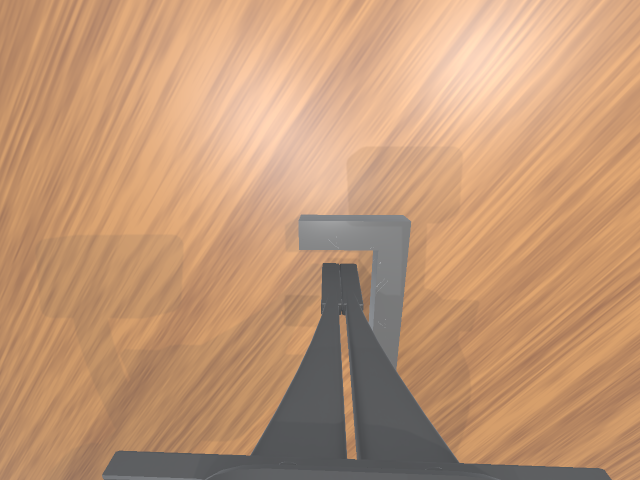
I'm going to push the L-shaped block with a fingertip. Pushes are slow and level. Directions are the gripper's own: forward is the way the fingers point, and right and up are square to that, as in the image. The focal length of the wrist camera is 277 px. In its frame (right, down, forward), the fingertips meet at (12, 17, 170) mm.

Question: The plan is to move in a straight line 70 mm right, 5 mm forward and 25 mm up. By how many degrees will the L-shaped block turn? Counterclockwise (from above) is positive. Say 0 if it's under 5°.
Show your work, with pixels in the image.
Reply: The push goes from (339, 268) to (461, 231).
In the image, it goes mostly right.
The center of mass is at (373, 291).
The push's line passes above the center of mass.
Pushing right, above the center of mass, turns it clockwise.
Answer: -38

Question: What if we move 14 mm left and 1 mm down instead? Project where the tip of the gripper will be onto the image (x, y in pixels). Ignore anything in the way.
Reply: (317, 268)

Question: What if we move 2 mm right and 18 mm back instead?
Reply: (344, 286)
